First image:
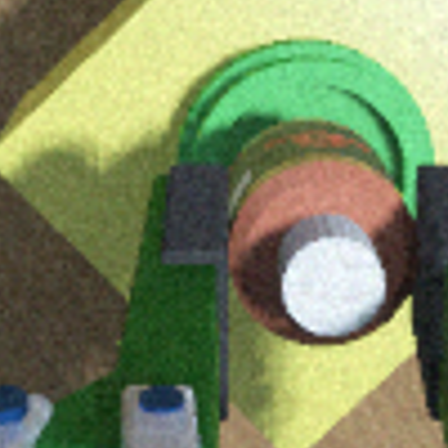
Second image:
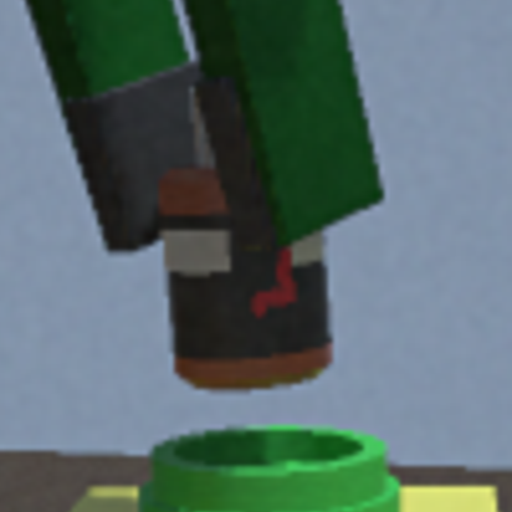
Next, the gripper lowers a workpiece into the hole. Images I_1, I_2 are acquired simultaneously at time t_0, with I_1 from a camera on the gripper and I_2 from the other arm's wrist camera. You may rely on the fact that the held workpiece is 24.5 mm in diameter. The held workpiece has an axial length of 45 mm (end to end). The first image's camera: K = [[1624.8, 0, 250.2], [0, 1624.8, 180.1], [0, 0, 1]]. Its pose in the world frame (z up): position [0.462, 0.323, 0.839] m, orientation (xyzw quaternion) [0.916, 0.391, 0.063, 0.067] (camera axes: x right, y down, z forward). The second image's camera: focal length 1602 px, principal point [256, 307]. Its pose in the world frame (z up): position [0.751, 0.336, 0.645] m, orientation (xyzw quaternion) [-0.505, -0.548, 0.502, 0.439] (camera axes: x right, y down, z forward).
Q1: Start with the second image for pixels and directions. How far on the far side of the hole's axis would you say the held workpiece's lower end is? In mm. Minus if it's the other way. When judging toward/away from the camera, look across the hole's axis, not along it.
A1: 0.6

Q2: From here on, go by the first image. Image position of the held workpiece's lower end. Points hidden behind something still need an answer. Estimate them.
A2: [306, 198]

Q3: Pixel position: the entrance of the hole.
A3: [310, 179]

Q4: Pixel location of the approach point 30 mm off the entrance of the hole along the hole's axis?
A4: [332, 217]

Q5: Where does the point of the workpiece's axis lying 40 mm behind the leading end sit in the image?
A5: [330, 274]

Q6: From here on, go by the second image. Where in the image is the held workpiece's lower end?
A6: [255, 378]

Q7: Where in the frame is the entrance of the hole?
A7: [268, 448]

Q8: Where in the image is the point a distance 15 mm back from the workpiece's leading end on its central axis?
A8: [247, 281]

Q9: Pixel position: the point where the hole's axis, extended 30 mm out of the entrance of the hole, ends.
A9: [263, 254]

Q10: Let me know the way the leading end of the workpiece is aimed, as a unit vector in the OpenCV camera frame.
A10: [0.08, 0.99, 0.12]

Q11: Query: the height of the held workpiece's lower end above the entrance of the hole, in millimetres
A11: 10.8 mm

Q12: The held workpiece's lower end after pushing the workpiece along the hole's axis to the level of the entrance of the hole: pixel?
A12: [256, 447]

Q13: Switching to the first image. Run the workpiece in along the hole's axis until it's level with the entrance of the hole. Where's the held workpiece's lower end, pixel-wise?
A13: [300, 184]

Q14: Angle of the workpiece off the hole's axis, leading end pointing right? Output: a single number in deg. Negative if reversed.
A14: 1
